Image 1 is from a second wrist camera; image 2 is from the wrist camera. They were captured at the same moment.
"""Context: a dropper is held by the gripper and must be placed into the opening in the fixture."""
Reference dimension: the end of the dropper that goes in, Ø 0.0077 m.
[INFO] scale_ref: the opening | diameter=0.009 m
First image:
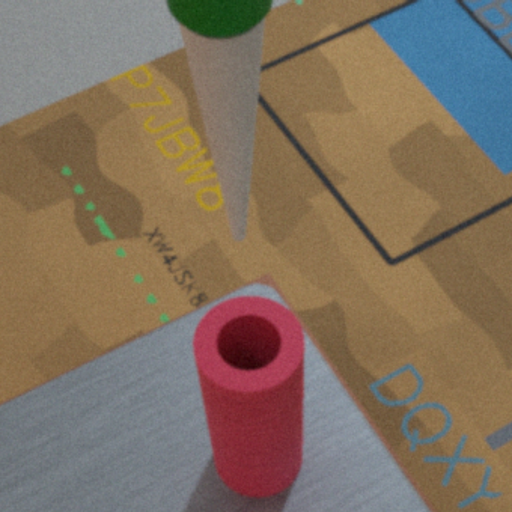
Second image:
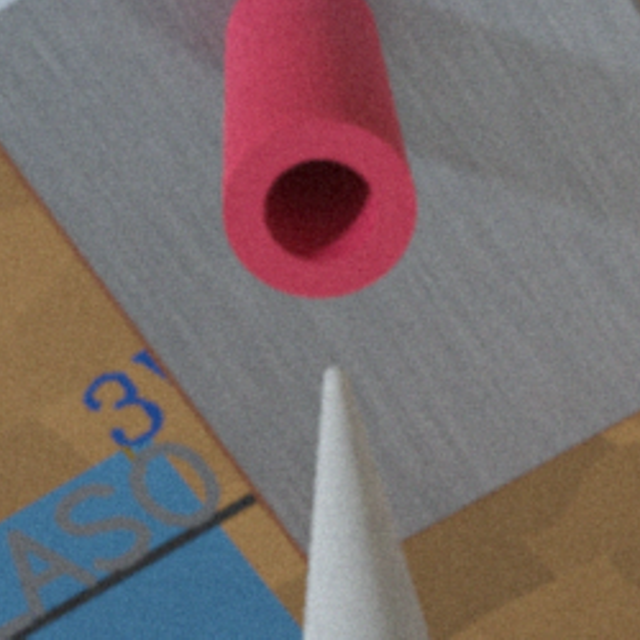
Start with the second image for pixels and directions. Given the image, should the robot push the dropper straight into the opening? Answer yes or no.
Yes. It's lined up and straight, so push it straight in.
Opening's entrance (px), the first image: (248, 342)
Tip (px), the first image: (239, 235)
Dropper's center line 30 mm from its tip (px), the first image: (221, 19)
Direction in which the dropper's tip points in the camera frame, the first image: [-0.02, 0.42, 0.91]
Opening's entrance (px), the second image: (319, 210)
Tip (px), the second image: (336, 377)
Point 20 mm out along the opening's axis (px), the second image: (334, 347)
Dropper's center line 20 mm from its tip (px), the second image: (359, 586)
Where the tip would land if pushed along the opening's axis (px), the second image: (319, 211)
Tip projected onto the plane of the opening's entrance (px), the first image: (248, 342)
